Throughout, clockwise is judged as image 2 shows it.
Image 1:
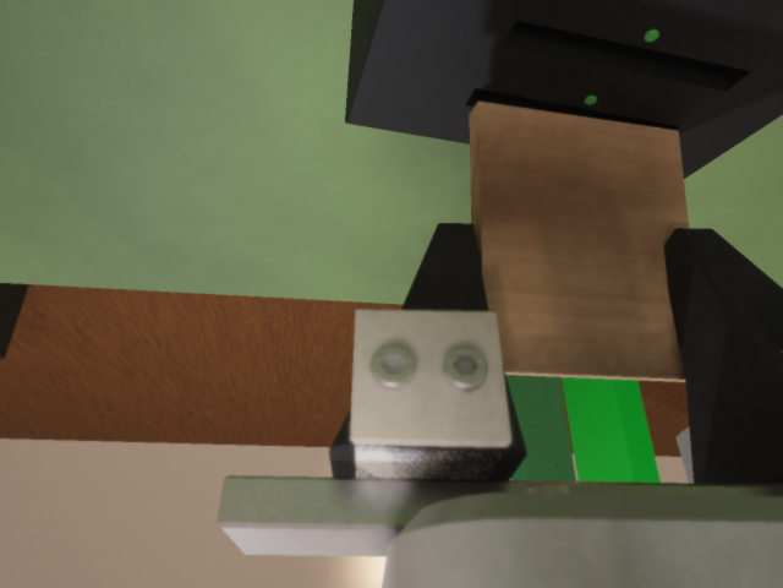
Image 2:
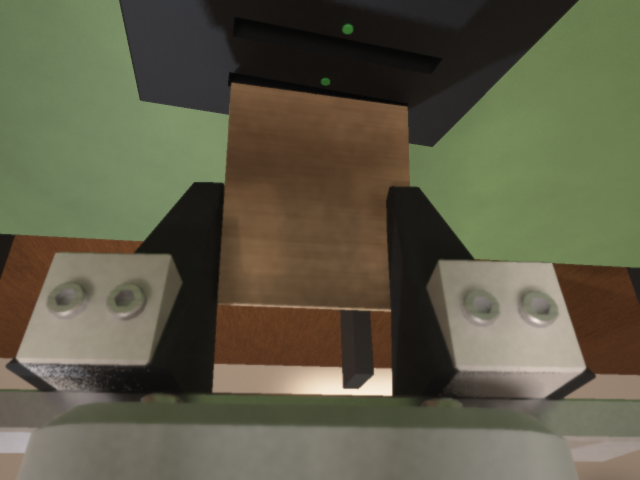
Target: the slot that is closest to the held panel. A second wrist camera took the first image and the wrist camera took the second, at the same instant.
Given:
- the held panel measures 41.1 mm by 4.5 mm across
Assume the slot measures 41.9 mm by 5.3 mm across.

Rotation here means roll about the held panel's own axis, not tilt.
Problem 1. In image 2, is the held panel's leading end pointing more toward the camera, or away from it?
away
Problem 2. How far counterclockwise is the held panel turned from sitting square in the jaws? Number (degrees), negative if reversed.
-12
